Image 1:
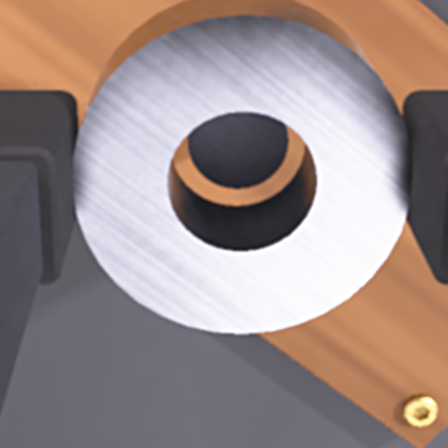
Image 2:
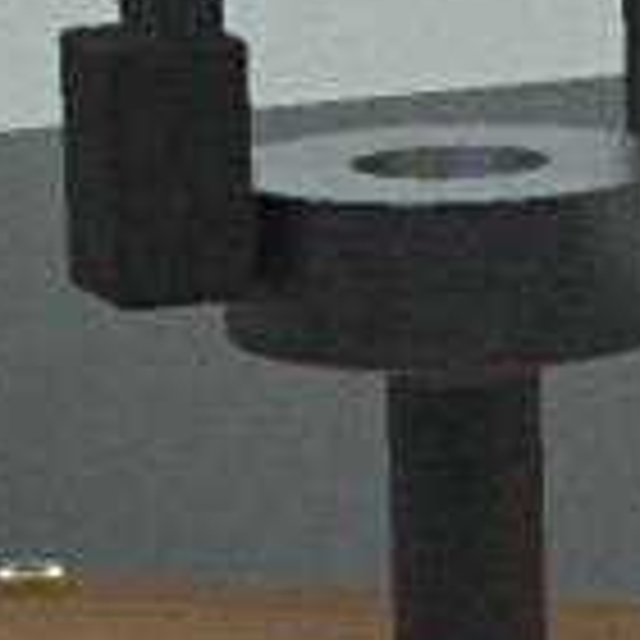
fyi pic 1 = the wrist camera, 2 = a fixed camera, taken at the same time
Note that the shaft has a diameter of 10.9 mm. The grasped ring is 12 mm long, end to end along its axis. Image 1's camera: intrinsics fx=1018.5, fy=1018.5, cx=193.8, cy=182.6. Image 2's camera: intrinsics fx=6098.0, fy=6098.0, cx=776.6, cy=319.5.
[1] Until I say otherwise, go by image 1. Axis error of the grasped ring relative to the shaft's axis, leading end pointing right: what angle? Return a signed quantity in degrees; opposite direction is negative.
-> 0
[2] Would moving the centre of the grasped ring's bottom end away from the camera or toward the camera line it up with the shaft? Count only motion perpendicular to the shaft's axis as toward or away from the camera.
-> Away
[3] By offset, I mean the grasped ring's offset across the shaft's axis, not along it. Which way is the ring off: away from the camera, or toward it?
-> toward
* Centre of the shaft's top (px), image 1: (238, 142)
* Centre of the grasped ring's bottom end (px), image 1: (237, 142)
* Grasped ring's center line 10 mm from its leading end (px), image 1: (241, 176)
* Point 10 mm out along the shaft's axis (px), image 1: (242, 174)
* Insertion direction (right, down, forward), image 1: [0.00, -0.36, 0.93]
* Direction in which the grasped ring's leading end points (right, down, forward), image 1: [0.00, -0.36, 0.93]
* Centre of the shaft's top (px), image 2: (463, 371)
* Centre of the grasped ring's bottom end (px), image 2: (454, 328)
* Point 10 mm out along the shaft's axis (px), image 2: (458, 231)
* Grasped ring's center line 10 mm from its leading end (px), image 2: (449, 188)
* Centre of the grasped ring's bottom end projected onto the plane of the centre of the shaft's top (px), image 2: (455, 369)
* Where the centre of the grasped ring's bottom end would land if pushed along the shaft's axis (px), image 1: (236, 133)
